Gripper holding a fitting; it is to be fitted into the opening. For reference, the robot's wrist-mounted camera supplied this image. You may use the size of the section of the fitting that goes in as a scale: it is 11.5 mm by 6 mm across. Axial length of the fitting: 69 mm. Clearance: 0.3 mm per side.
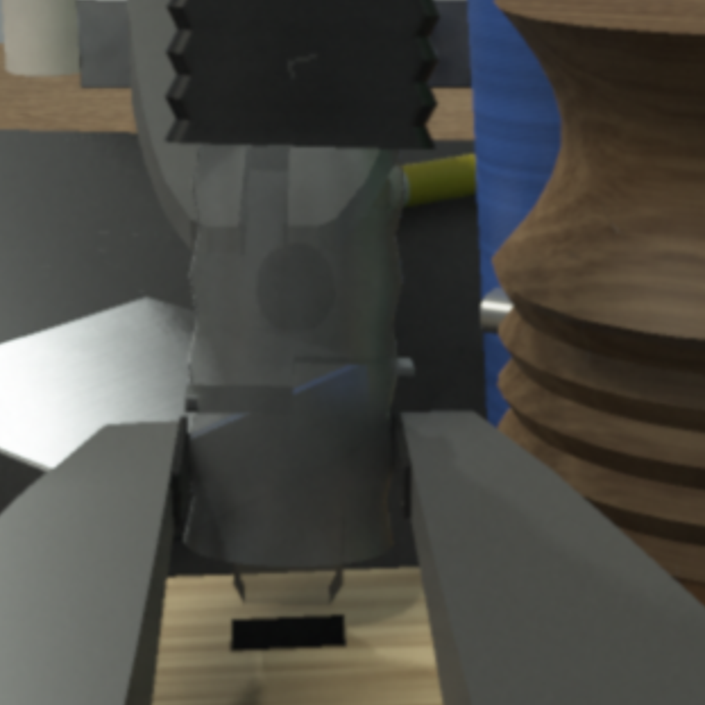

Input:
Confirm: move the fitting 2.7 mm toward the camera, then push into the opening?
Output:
Not yet. Tilt the fitting's upper end 3° left and 6° toward the camera, pivoting on its lower end. Then make that move, and guide it straight in.
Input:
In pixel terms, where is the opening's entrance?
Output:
[288, 632]
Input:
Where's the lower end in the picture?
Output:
[287, 595]
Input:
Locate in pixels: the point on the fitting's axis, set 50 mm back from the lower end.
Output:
[300, 130]
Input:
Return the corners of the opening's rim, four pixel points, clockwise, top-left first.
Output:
[231, 619], [344, 614], [346, 646], [230, 651]
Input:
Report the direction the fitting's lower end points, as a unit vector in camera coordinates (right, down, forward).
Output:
[-0.03, 0.99, 0.11]
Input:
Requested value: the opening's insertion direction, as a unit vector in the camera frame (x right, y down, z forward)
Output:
[0.01, 0.98, 0.22]
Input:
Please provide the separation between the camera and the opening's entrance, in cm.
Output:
16.9 cm
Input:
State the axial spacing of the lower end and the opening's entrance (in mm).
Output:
2.8 mm
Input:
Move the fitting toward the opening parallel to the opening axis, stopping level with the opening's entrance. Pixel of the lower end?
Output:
[287, 619]
